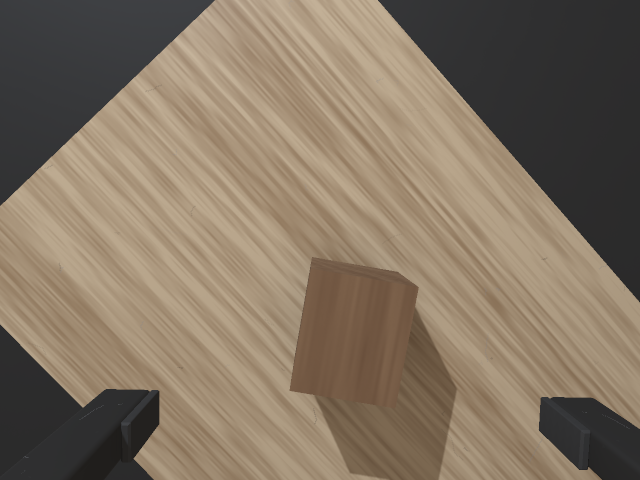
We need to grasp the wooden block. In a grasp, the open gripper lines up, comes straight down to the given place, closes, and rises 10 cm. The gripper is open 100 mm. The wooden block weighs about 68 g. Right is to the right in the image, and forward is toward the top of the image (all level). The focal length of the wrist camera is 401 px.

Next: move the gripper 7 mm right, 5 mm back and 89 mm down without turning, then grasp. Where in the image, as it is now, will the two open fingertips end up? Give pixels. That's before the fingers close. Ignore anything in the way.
(245, 327) and (450, 331)

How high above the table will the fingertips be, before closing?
21 mm

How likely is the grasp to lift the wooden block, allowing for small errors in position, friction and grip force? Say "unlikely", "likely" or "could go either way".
likely
